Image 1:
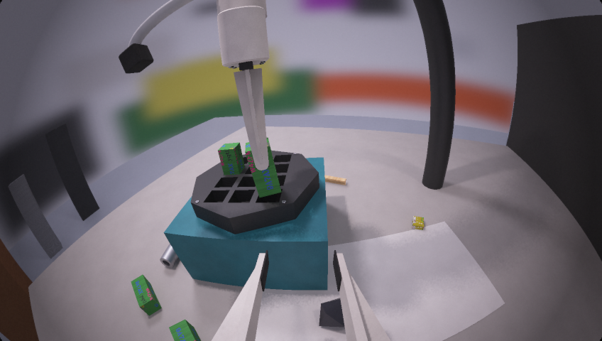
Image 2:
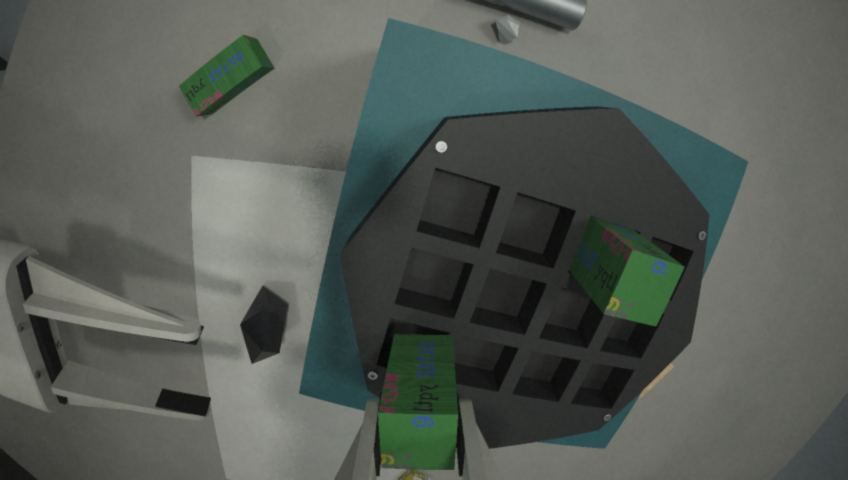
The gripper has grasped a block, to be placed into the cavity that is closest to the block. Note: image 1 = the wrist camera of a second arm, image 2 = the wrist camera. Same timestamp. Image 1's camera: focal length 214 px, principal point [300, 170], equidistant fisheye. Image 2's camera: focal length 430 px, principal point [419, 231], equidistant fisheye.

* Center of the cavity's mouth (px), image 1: [269, 195]
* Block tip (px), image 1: [269, 188]
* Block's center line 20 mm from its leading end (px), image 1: [265, 174]
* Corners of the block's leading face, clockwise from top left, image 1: [258, 185], [278, 180], [281, 192], [259, 197]
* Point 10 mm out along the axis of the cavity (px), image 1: [268, 188]
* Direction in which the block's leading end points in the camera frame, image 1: [0.16, 0.85, 0.51]
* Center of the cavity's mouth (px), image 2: [411, 349]
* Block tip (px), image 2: [423, 359]
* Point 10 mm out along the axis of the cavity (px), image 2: [411, 361]
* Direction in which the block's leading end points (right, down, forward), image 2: [0.04, -0.23, 0.97]
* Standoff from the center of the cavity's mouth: 6.2 mm
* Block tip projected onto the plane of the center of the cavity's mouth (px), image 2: [423, 352]
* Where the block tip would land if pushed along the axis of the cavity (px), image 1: [270, 193]
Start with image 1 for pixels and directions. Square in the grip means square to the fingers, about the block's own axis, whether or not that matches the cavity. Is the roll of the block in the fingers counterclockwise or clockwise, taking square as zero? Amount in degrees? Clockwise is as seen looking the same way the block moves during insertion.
0°
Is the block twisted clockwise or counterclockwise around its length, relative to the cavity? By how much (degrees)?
Counterclockwise, 16°
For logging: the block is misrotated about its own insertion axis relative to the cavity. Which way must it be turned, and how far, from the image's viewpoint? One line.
clockwise 16 degrees
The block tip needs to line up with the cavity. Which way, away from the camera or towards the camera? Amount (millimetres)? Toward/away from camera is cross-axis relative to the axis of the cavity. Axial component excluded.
Towards, 5.4 mm
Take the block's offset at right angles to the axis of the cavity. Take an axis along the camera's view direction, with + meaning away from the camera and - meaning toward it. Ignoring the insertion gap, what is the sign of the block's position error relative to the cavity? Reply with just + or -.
+
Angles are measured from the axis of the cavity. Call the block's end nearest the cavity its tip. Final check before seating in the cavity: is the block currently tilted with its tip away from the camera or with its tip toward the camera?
It is tilted with its tip 2° away from the camera.
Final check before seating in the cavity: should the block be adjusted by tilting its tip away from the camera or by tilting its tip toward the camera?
It should be adjusted by tilting its tip 2° toward the camera.
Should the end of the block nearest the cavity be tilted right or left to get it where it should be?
left
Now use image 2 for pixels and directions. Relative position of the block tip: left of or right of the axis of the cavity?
Right
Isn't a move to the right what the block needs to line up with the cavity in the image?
No
